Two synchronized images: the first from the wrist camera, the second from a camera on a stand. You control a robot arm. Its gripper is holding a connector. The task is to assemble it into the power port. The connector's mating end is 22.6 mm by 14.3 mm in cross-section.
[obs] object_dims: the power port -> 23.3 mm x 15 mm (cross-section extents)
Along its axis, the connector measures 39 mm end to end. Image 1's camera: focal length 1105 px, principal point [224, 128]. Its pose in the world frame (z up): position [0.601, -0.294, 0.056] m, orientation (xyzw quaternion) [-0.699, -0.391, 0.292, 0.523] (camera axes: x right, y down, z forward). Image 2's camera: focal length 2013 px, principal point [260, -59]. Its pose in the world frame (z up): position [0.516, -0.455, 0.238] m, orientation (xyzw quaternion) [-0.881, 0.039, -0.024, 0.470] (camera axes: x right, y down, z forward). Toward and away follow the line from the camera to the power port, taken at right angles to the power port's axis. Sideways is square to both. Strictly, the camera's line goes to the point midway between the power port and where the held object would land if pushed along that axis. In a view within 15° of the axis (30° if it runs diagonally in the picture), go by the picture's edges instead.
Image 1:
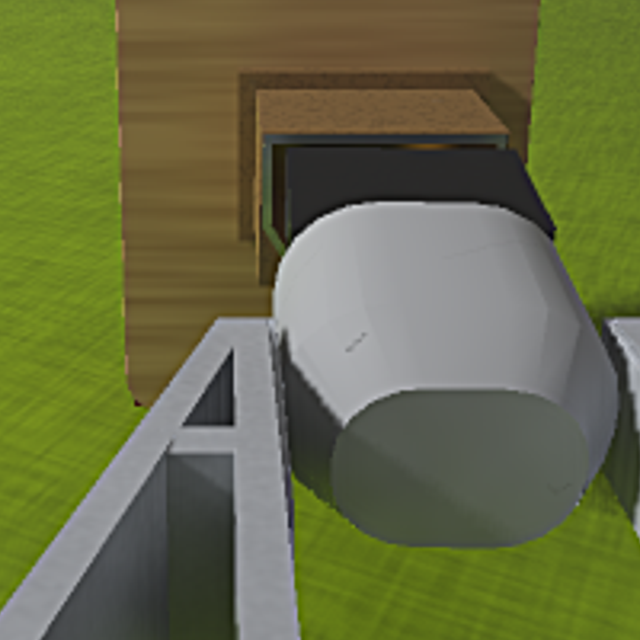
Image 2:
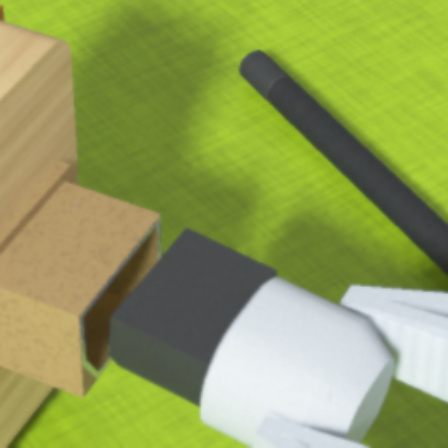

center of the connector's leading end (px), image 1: [396, 211]
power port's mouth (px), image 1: [381, 211]
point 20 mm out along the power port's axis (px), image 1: [413, 291]
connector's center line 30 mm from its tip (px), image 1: [439, 392]
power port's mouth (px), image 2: [122, 304]
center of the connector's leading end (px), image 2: [145, 302]
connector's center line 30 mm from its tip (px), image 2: [314, 385]
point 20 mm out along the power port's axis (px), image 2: [236, 345]
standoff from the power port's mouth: 3.7 mm
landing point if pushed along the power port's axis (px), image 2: [125, 294]
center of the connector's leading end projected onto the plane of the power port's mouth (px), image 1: [391, 199]
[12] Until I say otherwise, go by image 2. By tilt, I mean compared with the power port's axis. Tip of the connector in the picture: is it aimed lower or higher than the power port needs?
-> higher
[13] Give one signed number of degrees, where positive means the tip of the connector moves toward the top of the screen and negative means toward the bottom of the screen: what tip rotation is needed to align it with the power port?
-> -5.9
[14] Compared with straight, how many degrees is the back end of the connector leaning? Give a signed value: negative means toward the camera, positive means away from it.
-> +3.8°
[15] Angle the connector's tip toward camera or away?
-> away
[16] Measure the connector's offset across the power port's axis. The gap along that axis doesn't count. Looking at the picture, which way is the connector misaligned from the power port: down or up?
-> Up
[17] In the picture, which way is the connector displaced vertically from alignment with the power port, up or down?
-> Up
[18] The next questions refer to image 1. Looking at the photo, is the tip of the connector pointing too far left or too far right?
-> It's pointing too far right.
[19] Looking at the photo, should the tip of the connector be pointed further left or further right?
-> It should be pointed further left.
